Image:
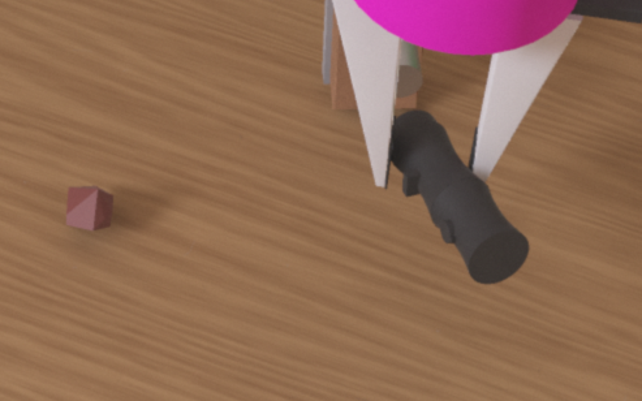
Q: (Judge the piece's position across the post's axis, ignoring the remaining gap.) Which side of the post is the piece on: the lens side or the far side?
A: the far side
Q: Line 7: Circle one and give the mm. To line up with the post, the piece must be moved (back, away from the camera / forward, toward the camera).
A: Forward, toward the camera, 1.7 mm
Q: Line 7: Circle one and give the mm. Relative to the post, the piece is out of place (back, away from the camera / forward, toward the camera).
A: Back, away from the camera, 1.7 mm
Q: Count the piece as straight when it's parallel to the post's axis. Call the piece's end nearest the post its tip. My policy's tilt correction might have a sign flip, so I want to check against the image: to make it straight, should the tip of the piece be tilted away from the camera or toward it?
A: The tip should be tilted toward the camera.
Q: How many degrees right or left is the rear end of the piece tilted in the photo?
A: 18° right.
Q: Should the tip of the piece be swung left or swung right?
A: It should be swung right.
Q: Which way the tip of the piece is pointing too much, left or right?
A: It points too much to the left.
